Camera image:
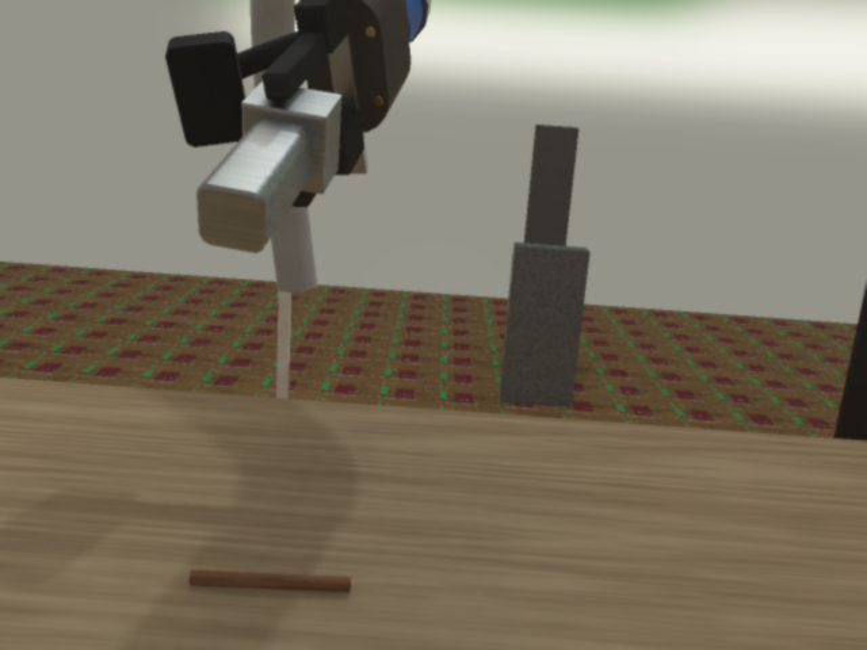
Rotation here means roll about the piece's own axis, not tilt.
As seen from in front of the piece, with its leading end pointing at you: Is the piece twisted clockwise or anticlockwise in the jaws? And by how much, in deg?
Clockwise, 10.9 degrees
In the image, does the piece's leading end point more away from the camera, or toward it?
Toward
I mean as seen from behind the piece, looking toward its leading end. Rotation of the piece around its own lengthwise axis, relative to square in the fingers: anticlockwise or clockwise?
Anticlockwise
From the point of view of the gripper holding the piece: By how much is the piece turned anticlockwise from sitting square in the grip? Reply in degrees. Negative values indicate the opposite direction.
10.9
